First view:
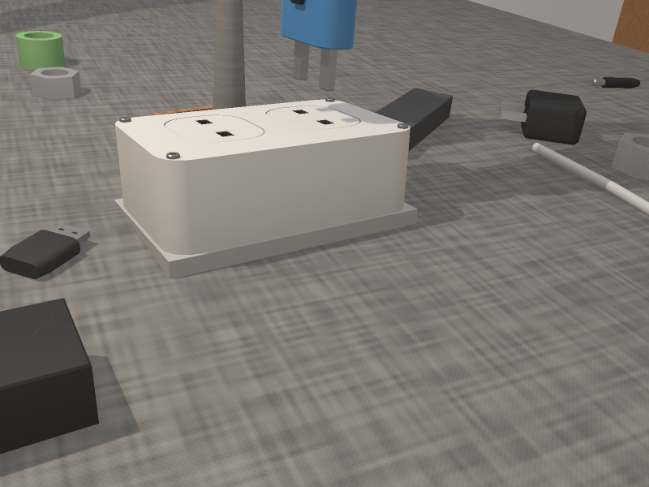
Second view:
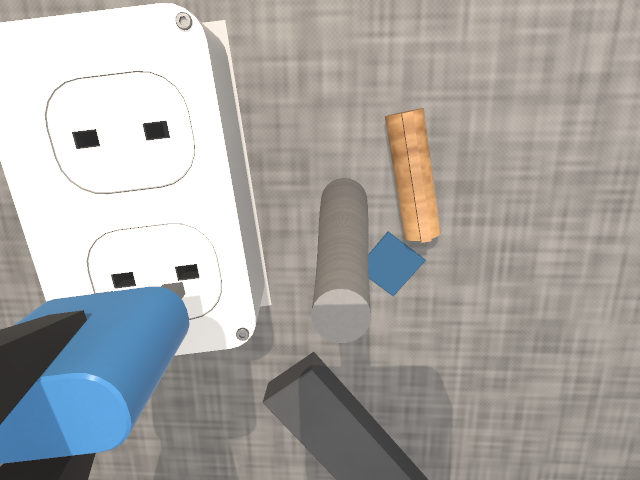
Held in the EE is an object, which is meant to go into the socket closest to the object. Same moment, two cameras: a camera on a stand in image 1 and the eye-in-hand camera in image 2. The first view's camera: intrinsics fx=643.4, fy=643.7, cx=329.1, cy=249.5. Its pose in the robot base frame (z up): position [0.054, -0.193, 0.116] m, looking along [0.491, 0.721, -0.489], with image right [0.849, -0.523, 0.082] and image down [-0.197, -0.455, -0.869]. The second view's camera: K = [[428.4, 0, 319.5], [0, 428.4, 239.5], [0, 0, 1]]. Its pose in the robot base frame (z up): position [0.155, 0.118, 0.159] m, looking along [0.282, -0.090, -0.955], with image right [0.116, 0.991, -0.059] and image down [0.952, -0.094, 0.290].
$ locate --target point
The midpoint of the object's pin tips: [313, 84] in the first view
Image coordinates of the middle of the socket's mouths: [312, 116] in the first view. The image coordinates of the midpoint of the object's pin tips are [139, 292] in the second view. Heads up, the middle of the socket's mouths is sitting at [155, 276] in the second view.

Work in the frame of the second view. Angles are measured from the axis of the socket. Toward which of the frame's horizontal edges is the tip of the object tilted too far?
Toward the top edge

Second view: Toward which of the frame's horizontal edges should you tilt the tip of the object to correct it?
Toward the bottom edge

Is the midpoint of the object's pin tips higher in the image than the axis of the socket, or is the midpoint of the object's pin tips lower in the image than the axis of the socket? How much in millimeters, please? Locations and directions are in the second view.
0.1 mm higher

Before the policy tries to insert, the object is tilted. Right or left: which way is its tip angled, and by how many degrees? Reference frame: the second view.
Right, 2 degrees

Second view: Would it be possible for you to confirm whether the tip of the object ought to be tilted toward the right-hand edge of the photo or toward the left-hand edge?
It ought to be tilted toward the left-hand edge.

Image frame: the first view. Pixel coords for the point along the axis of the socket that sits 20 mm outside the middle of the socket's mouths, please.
[313, 71]

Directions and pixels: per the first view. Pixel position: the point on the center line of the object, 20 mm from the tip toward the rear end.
[316, 37]

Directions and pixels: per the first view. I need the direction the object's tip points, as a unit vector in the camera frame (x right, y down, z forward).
[-0.08, 0.90, 0.43]

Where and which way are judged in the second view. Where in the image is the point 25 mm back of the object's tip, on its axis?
[100, 334]

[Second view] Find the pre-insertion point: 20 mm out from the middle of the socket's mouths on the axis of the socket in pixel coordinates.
[133, 300]

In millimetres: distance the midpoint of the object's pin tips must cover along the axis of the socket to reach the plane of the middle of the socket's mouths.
14.5 mm

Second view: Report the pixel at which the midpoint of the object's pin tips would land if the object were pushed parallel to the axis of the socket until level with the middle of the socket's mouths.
[155, 276]

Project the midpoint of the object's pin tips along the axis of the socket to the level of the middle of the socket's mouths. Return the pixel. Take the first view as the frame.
[312, 116]

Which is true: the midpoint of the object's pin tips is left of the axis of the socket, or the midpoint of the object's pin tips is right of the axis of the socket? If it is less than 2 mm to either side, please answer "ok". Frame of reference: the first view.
ok

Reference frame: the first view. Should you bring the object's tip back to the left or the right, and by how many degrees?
The right, 3°

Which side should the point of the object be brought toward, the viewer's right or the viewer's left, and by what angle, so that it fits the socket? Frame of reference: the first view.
The viewer's right, 3°
